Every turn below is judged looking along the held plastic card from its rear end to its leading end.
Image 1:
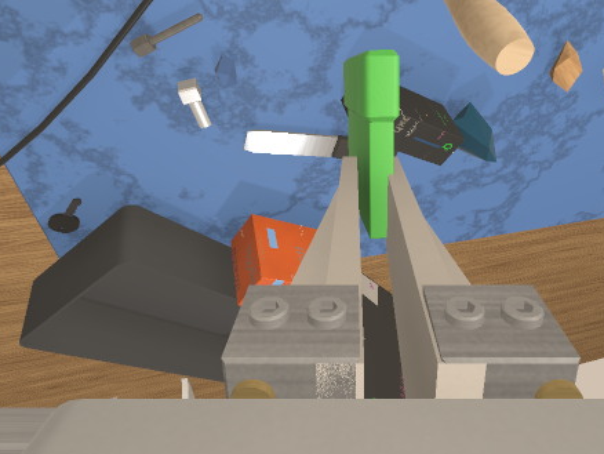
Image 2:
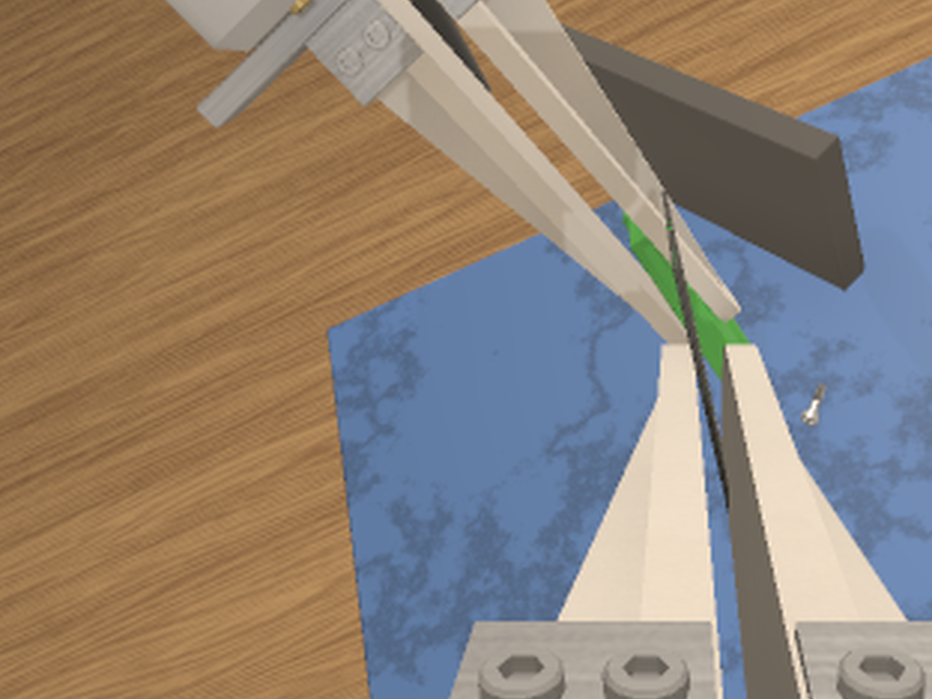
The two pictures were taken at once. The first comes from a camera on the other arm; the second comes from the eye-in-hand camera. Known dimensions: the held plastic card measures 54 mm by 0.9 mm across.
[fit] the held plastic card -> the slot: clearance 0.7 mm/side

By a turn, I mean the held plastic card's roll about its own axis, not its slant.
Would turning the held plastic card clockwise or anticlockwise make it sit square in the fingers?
Clockwise
